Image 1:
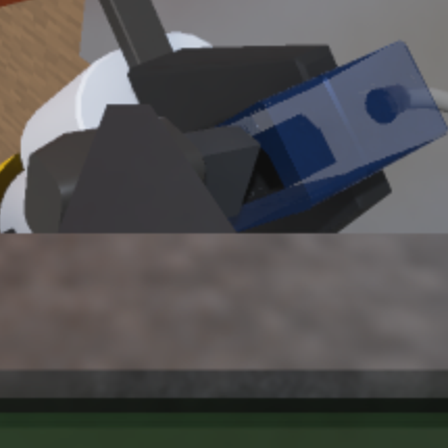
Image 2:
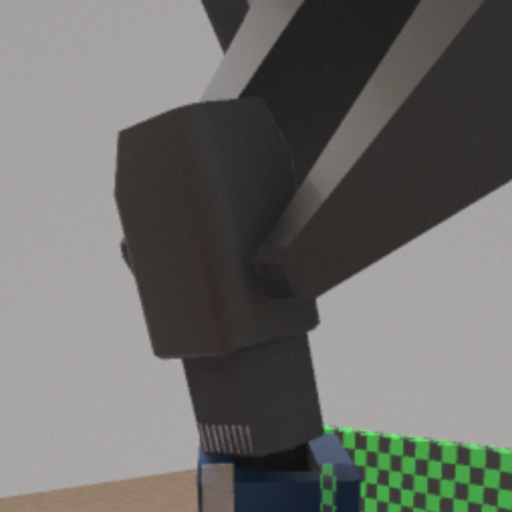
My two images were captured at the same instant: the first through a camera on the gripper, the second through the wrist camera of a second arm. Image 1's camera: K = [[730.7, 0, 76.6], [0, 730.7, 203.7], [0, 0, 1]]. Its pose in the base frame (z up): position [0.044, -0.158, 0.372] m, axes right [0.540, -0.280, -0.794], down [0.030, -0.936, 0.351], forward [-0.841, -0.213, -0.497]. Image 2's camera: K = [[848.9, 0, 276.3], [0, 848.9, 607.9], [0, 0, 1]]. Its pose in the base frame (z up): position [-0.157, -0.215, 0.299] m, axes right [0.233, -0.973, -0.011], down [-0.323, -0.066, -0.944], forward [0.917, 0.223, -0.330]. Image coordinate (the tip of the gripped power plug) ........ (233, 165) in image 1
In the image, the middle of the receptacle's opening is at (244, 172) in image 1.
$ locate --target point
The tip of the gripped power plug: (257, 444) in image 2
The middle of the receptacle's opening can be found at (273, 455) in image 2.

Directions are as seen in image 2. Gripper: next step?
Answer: Swing the gripped power plug's rear end 11° right, pivoting on its leading end. Twist it 40° clockwise, as seen from its rear end. Move the gripped power plug 2.0 mm right. Then guide it straight in.
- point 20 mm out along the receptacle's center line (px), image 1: (157, 215)
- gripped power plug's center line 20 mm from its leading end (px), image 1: (137, 185)
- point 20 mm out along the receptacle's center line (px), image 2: (272, 291)
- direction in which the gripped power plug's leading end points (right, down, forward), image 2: [0.19, 0.90, 0.40]
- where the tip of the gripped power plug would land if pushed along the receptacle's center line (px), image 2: (257, 456)
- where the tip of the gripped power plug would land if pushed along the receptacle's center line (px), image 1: (239, 162)
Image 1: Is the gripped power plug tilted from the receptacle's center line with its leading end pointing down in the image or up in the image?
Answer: down
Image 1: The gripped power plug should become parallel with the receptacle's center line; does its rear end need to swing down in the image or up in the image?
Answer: down
